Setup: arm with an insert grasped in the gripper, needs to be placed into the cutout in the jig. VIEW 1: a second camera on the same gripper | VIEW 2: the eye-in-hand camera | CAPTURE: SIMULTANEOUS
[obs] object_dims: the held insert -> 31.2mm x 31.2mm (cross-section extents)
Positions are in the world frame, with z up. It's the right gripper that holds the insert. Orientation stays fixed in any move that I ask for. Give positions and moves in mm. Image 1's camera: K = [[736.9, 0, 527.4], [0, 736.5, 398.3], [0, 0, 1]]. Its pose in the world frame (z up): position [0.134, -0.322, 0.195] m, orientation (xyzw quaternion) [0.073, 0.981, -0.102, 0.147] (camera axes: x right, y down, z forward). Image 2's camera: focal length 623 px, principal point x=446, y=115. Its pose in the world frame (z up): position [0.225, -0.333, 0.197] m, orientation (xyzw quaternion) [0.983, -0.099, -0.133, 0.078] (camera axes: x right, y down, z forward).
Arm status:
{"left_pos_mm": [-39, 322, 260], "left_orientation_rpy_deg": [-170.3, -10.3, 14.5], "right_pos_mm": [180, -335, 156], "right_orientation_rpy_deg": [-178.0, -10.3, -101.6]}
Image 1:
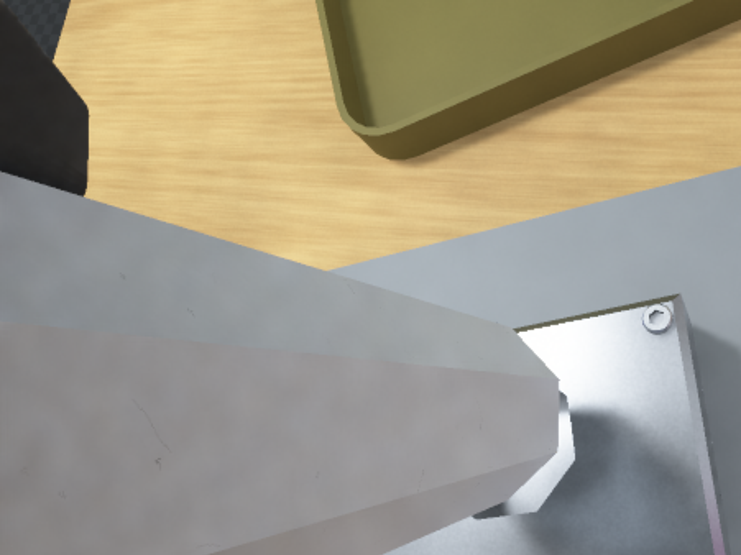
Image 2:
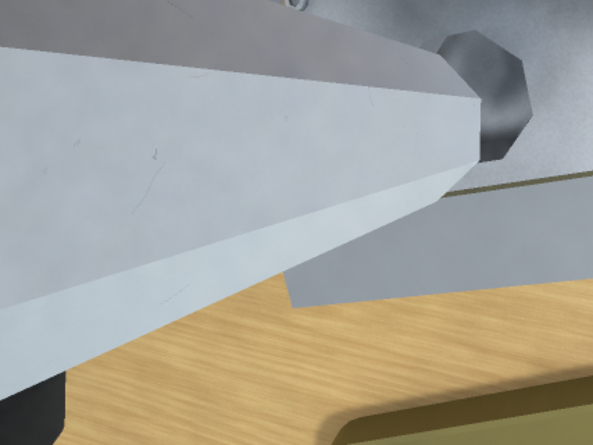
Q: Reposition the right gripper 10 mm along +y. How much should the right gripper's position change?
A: [0, 10, 0]
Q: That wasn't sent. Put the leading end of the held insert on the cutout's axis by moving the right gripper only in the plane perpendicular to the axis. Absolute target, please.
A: [186, -334, 156]
